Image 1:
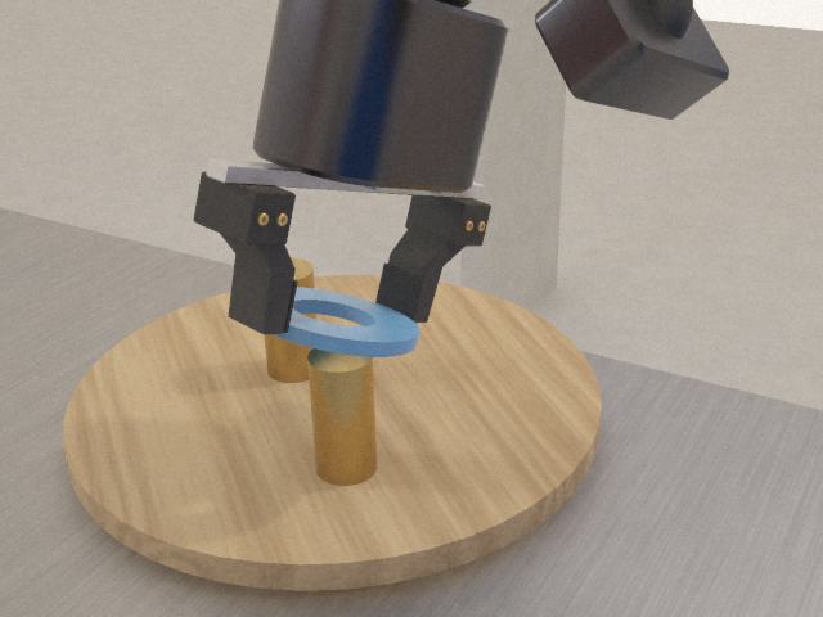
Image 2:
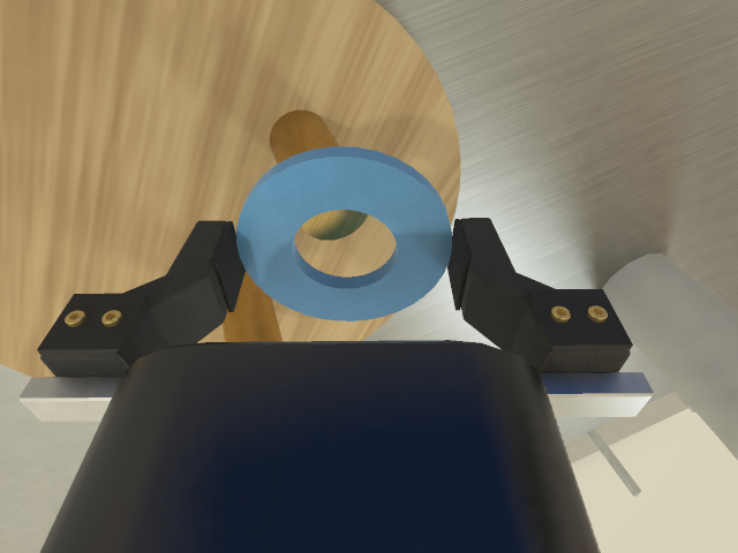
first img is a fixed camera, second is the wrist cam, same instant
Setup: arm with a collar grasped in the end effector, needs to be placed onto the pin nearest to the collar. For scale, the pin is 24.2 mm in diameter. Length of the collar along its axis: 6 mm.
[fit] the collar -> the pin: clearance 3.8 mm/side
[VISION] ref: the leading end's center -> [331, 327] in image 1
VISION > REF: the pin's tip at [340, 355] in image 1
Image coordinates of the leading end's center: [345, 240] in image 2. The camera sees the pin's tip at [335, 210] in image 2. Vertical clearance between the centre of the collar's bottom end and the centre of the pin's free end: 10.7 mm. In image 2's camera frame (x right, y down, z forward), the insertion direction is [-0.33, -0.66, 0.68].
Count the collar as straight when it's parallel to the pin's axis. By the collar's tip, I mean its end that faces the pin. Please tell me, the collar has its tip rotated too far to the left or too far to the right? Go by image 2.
Too far to the right.

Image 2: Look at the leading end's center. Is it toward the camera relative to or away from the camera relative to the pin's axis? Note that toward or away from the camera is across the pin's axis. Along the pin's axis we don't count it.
away

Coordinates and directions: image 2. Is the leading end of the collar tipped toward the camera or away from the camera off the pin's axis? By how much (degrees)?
away, 7°

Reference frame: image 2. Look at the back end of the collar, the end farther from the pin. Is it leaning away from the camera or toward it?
Toward it
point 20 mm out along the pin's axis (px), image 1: [337, 307]
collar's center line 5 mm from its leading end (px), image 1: [333, 314]
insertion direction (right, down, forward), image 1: [0.02, 0.89, 0.46]
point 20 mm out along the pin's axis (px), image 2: [354, 249]
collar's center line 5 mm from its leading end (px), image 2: [345, 251]
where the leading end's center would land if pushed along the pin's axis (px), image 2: [336, 220]
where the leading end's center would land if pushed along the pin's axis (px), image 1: [332, 352]
